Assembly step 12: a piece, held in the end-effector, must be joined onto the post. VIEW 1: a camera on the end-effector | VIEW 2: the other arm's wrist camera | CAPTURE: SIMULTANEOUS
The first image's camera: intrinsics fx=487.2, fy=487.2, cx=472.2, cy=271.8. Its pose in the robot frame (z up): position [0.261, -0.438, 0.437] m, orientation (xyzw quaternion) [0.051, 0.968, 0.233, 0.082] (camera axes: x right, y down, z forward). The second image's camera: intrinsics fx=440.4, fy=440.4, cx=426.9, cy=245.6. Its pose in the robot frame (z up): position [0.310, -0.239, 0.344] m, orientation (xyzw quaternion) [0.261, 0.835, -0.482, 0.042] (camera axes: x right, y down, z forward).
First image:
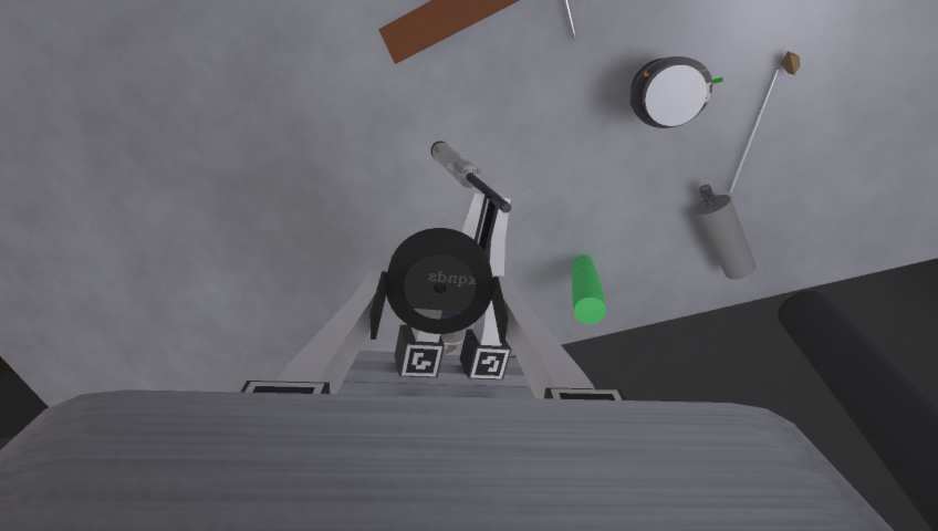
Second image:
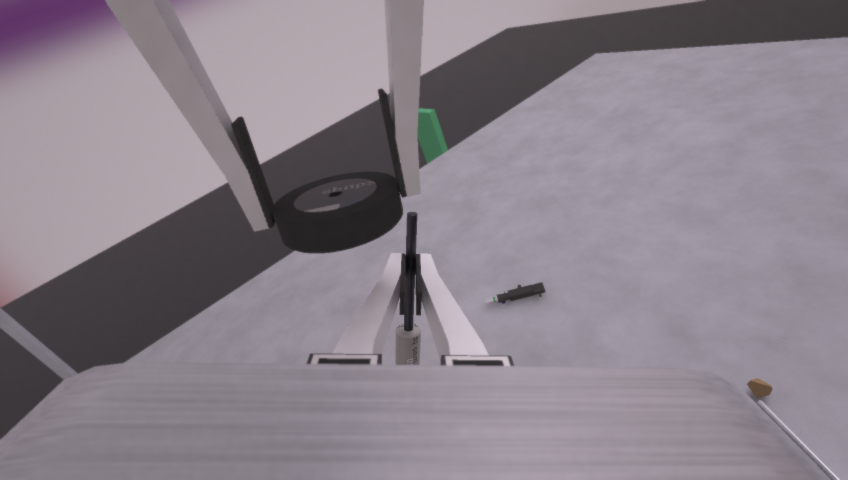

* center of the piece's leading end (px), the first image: (440,275)
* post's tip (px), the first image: (506,208)
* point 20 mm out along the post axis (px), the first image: (526,225)
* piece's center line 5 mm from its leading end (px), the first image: (440,281)
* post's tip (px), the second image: (412,213)
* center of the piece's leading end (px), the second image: (343,224)
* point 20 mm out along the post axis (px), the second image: (413,158)
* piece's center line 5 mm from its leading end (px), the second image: (339,209)
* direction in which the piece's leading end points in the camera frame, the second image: [0.16, 0.87, 0.46]
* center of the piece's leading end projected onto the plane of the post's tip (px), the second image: (344,241)
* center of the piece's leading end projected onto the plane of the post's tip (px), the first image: (436,269)

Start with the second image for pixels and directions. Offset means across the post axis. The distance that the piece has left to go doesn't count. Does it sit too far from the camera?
No.

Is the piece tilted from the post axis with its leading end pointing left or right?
right

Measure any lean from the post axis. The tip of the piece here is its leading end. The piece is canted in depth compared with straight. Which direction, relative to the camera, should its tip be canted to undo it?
Toward the camera

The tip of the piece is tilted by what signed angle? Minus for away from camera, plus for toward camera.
-2.4°

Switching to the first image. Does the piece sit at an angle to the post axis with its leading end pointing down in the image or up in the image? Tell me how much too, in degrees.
up, 0.2°
